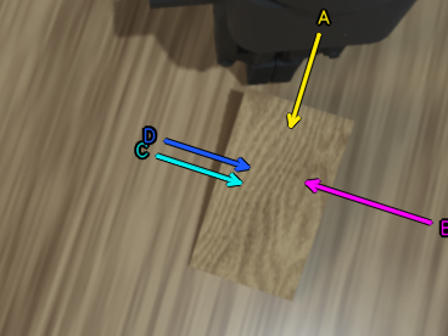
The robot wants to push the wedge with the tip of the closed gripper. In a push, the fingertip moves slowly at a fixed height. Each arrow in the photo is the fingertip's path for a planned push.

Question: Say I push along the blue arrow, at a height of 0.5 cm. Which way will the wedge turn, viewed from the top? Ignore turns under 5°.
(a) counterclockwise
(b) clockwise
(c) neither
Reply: c
